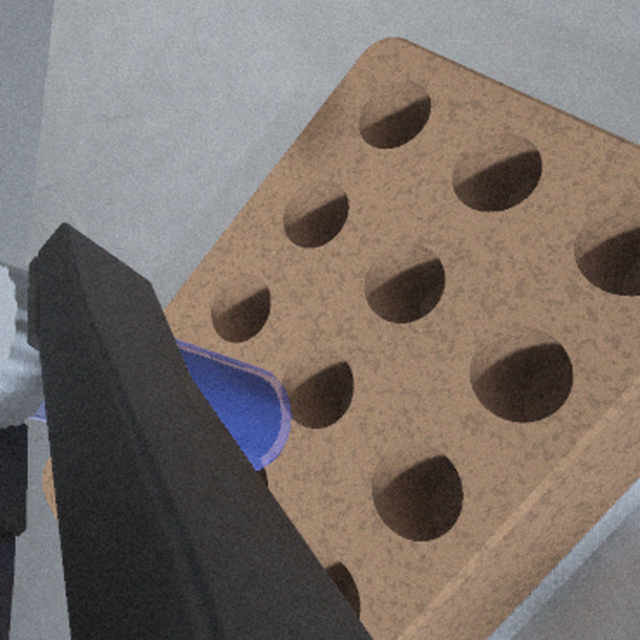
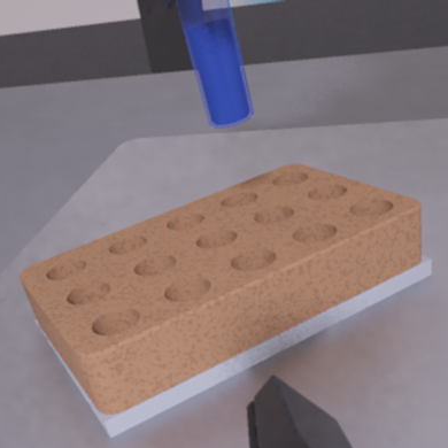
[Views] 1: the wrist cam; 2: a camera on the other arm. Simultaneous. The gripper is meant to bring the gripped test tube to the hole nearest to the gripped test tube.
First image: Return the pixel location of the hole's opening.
(415, 490)

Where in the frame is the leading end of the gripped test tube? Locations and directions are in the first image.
(252, 419)

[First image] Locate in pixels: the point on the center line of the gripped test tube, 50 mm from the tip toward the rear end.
(23, 351)

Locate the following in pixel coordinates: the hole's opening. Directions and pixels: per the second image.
(253, 260)

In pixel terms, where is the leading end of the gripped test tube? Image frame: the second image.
(231, 120)

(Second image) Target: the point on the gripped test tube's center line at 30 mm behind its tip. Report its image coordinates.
(210, 34)

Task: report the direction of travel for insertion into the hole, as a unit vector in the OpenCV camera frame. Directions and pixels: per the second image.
[0.19, 0.82, 0.55]

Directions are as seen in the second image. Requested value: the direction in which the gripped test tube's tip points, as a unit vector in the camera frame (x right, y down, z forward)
[0.26, 0.79, 0.56]

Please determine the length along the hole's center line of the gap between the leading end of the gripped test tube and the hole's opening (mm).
58 mm

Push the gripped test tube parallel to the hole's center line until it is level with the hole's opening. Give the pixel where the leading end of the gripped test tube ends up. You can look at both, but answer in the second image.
(256, 258)

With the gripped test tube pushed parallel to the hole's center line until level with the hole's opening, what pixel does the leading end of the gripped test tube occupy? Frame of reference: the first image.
(420, 485)

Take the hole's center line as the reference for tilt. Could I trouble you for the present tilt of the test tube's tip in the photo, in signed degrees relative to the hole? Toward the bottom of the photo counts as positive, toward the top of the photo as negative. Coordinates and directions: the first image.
-3°

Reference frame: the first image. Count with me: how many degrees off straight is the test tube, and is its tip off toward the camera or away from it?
2 degrees, toward the camera.

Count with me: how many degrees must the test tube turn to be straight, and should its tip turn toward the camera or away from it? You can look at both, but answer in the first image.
2 degrees, away from the camera.

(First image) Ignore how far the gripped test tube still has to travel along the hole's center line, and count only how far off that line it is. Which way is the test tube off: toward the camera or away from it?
Toward the camera, 1 mm.

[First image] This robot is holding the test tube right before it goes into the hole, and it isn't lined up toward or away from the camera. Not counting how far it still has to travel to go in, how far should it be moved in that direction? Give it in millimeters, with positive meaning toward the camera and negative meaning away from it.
-1 mm

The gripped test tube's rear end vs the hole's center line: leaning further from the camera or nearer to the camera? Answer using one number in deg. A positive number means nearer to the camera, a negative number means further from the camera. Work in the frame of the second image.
+1
